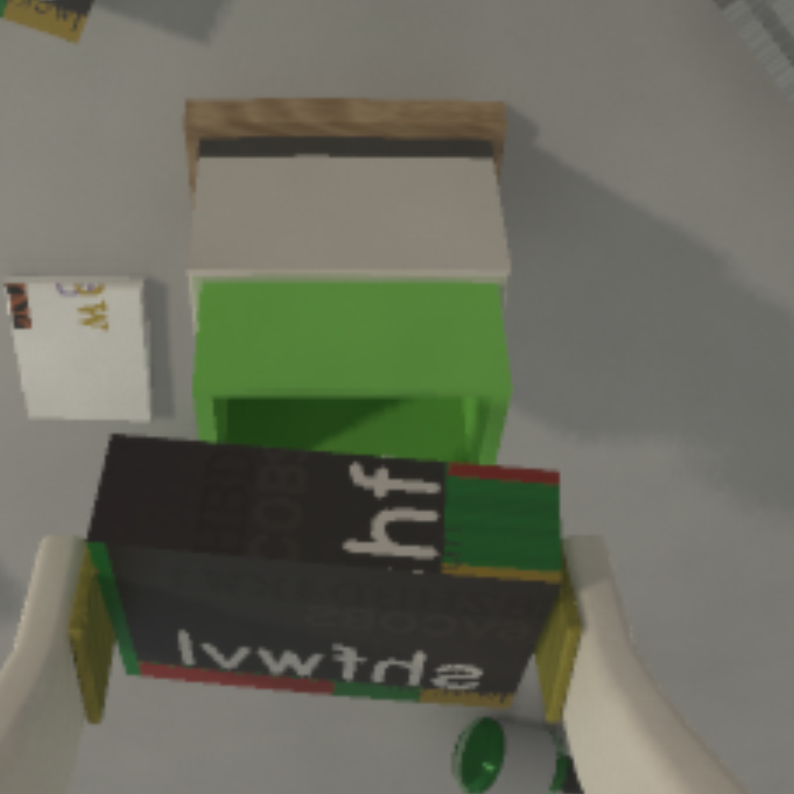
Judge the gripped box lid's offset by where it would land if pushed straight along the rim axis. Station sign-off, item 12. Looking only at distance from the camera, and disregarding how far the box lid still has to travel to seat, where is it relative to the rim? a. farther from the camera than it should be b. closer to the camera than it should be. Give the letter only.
b
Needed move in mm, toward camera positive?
-14 mm
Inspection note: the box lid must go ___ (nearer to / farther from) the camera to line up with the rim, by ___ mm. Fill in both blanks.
Farther from, 14 mm
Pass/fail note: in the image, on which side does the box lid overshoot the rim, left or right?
Left
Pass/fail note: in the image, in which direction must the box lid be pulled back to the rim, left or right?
Right
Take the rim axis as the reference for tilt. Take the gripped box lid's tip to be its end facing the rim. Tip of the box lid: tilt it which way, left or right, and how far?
5° to the left
